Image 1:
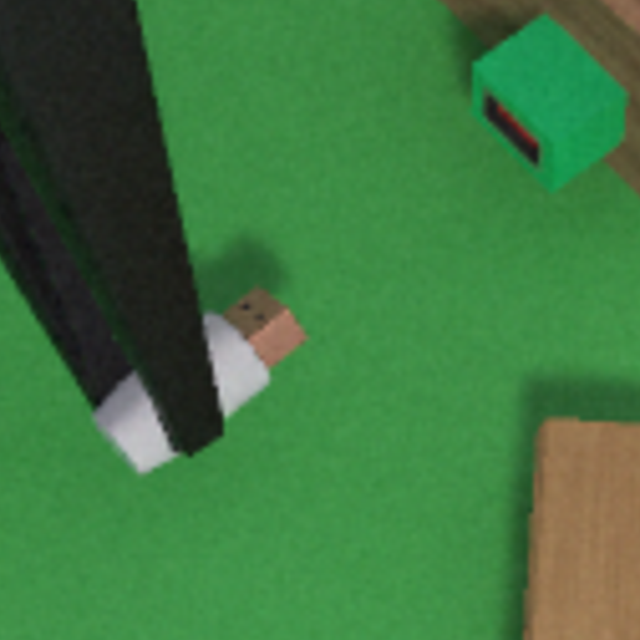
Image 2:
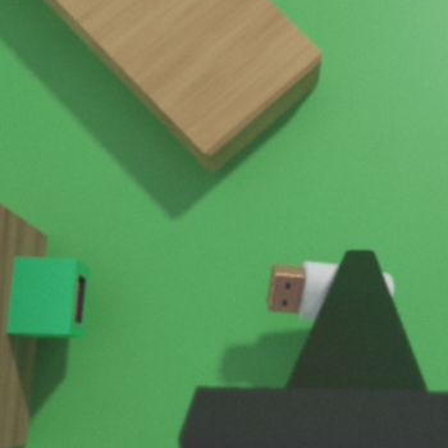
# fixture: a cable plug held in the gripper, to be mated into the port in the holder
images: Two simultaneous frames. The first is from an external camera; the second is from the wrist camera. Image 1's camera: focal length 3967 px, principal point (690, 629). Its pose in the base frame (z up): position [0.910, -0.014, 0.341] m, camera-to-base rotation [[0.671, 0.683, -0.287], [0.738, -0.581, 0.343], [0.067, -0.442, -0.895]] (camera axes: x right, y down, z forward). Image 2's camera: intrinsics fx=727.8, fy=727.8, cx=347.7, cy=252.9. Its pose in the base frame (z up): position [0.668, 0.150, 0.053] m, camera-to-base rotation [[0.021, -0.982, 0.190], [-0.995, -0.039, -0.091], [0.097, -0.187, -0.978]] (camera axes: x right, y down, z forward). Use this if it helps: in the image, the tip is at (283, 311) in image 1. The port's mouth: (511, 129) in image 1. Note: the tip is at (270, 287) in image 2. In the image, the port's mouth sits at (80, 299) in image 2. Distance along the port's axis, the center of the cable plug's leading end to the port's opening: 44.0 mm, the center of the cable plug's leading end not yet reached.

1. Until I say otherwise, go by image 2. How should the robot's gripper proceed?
Tilt the cable plug's back end 3° up in the image and 10° towards the camera, pivoting on its tip. Roll it 36° clockwise, as seen from its back end. Move the cable plug 4.3 mm down in the image and 2.9 mm away from the camera. Then push it straight in.
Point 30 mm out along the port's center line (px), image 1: (345, 248)
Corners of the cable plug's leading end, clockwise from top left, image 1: (257, 284), (288, 307), (309, 338), (278, 314)
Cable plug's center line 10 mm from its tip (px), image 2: (311, 291)
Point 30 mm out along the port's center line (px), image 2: (210, 303)
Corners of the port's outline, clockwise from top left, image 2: (78, 274), (85, 278), (81, 324), (74, 321)
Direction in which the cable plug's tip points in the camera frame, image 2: [-0.96, -0.10, -0.26]
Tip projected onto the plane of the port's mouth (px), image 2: (77, 280)
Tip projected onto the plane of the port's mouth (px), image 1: (531, 133)
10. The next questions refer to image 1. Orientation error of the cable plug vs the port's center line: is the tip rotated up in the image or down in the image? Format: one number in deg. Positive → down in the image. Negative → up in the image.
-3
